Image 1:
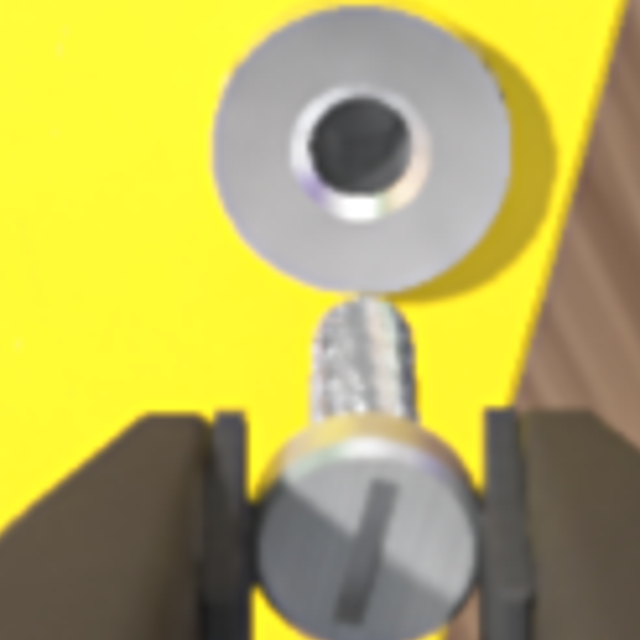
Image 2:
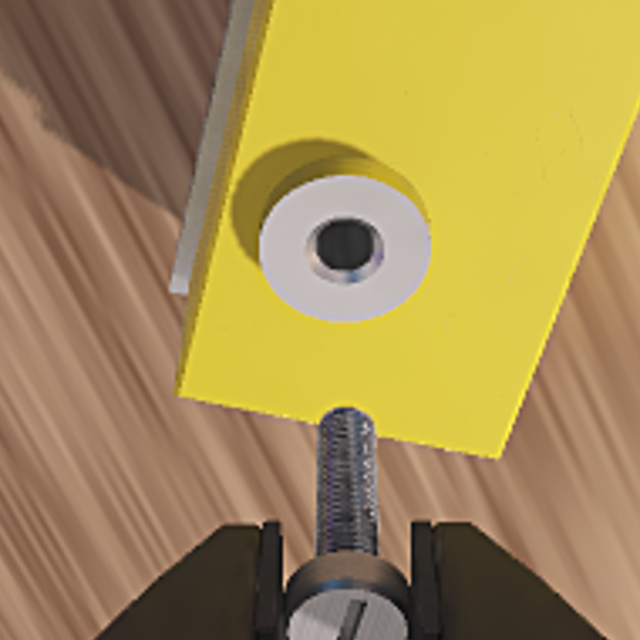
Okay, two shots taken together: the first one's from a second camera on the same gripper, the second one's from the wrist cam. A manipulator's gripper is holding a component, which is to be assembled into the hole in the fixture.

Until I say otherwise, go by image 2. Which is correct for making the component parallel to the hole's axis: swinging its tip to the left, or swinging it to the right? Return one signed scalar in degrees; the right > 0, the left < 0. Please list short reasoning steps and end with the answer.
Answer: Tip at (346, 427)
20 mm back along its center line: (347, 561)
If it were straight, that would be at (347, 564)
The difference has a component of 0.6 px to the left
At about 11.01 px/mm, that's 0.6 / 11.01 = 0.1 mm
Its back end leans asin(0.1 / 20) = 0° that way
=> 0

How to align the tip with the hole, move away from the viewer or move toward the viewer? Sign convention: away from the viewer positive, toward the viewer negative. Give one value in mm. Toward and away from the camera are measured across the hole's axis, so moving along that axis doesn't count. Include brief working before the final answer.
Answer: Image 2: tip at (346, 427), hole at (344, 251)
Image 1: tip at (363, 342), hole at (360, 152)
Let g be the gap along the axis, d the offset away from image 2's camera, and s the offset to the right in image 2
s ≈ -0.1 mm
In image 2 it looks 18.0 mm out along the axis: 0.52 g + 0.85 d = 18.0
In image 1 it looks 11.0 mm out along the axis: 0.27 g - 0.96 d = 11.0
Solving: g = 36.5 mm, d = -1.2 mm
=> 1.2

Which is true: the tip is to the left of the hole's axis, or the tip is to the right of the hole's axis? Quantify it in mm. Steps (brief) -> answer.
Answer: Tip at (346, 427), hole at (344, 251)
Gap along the axis ≈ 36.5 mm
Pushed straight in, it lands at (344, 242)
Its miss has a component of 0.6 px to the left
Scale that way ≈ 8.13 px/mm
Offset = 0.6 / 8.13 = 0.1 mm
=> 0.1 mm left
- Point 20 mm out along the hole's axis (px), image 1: (361, 236)
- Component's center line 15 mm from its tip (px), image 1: (364, 442)
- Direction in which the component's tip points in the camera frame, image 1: [0.01, -0.22, 0.98]
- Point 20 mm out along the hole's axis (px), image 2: (346, 344)
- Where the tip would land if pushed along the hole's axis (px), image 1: (361, 169)

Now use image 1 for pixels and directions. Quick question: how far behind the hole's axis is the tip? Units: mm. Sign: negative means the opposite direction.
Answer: 1.3
